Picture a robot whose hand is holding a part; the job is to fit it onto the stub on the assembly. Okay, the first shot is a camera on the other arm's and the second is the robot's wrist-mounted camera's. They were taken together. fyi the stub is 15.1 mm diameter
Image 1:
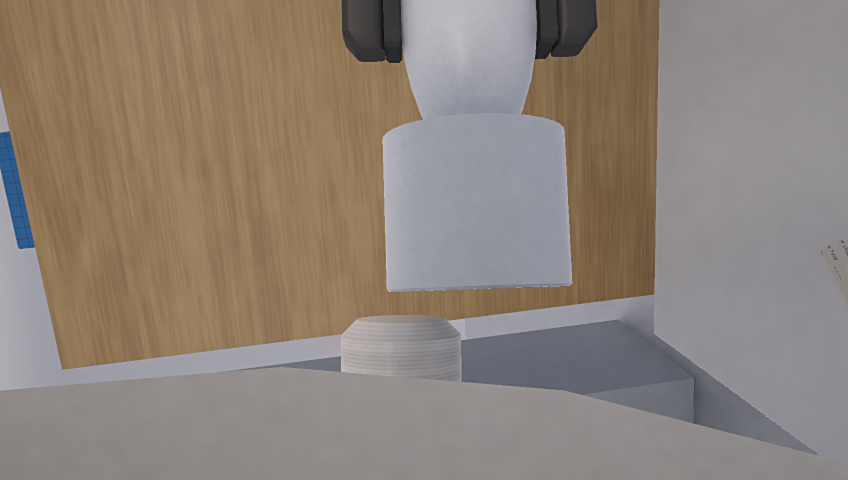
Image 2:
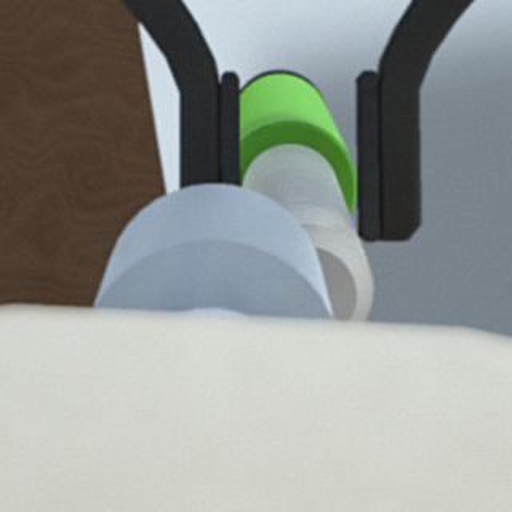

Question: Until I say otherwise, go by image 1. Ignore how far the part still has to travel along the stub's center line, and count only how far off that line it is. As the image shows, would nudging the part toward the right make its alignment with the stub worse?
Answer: Yes
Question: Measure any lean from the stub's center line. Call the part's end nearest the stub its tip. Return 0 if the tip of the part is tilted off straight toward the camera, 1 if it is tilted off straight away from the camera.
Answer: 0
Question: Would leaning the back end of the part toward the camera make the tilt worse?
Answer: No
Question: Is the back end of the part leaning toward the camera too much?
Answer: No
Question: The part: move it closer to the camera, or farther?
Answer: Farther
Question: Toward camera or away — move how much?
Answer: 2.0 mm away from the camera.
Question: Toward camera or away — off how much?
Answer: 2.0 mm toward the camera.
